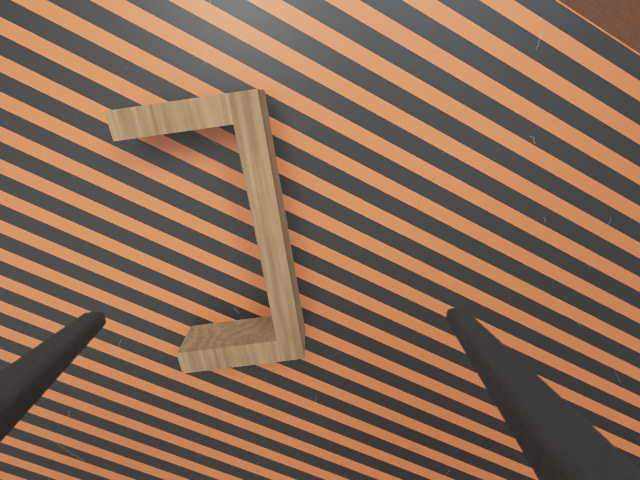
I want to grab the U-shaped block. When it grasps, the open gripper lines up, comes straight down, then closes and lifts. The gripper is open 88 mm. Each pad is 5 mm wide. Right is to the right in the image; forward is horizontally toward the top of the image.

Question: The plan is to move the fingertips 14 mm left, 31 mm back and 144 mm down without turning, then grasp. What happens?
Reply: It's held firmly, and lifts cleanly.

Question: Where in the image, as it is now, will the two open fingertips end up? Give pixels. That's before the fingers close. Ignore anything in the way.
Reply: (204, 242) and (347, 241)

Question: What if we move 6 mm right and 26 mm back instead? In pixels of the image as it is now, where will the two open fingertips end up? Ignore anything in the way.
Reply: (144, 400) and (458, 396)

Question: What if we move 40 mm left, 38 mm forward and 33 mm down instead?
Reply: (2, 152) and (294, 150)

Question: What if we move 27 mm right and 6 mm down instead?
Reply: (216, 306) and (538, 303)

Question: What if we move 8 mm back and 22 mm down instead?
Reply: (143, 304) and (422, 302)
